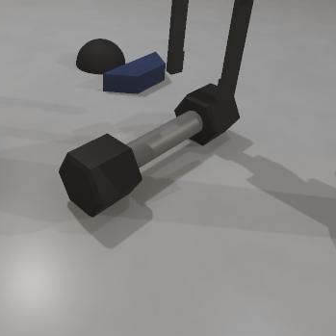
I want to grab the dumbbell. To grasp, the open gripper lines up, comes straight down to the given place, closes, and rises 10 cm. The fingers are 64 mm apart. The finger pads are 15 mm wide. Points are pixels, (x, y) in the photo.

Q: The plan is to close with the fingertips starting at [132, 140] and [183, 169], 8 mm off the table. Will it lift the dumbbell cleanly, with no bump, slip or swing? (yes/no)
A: yes
